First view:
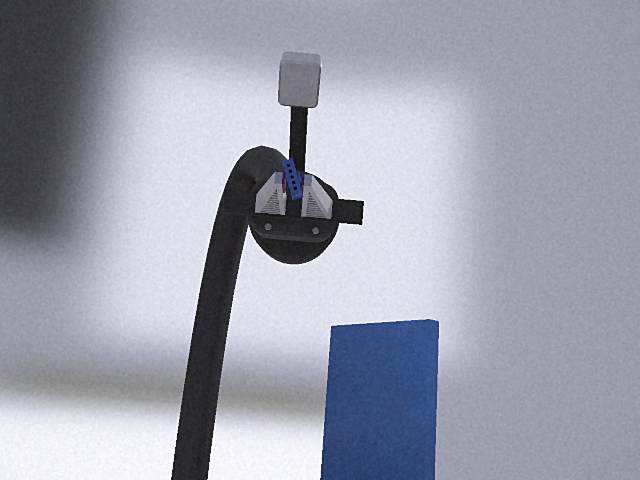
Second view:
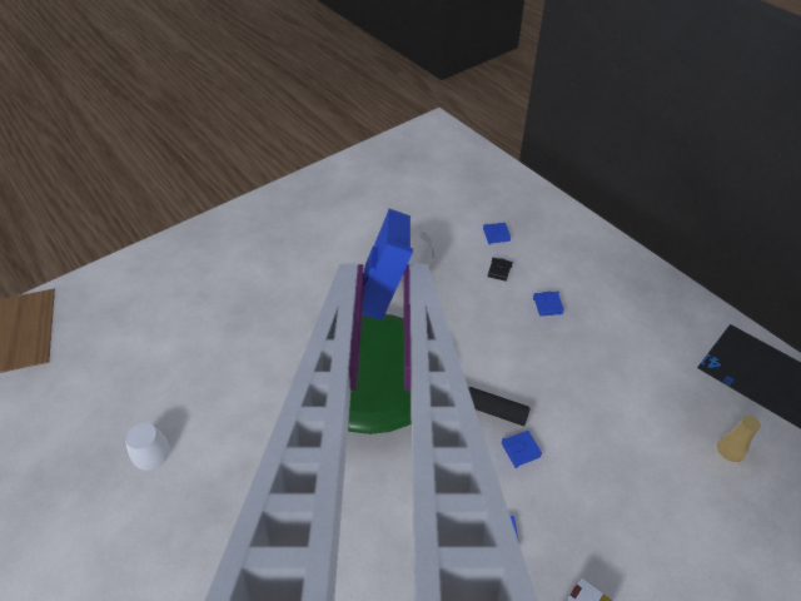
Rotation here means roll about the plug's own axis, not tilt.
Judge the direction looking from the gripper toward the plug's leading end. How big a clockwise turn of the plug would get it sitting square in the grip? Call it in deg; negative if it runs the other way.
-21

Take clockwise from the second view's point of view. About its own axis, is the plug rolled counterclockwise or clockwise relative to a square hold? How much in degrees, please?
clockwise, 21°

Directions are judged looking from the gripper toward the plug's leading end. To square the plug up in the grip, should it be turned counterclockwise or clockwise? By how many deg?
counterclockwise, 21°

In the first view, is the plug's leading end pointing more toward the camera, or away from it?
toward

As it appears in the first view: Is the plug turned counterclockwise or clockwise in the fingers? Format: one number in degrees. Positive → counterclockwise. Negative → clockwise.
21

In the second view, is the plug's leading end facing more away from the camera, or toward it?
away
